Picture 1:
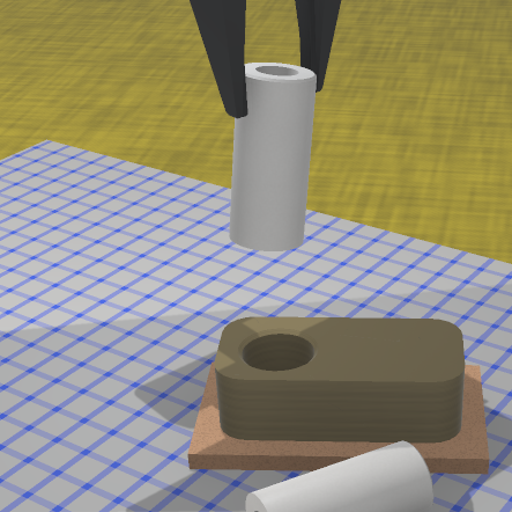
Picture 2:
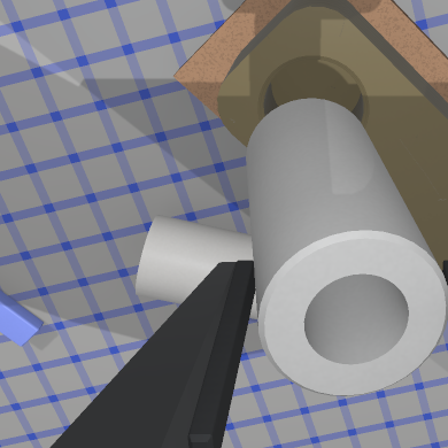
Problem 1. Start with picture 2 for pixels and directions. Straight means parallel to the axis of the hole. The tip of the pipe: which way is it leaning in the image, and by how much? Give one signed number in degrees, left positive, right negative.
9°

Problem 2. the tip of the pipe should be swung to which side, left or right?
right

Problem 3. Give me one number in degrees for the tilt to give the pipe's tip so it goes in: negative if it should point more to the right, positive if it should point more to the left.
-9°

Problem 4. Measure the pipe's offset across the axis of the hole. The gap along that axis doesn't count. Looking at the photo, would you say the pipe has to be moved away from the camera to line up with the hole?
Yes

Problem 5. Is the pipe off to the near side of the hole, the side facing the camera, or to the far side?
near

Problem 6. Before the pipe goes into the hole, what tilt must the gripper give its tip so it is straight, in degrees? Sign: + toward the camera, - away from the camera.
+2°

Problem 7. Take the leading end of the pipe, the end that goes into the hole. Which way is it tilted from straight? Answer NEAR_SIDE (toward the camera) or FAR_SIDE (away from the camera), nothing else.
FAR_SIDE
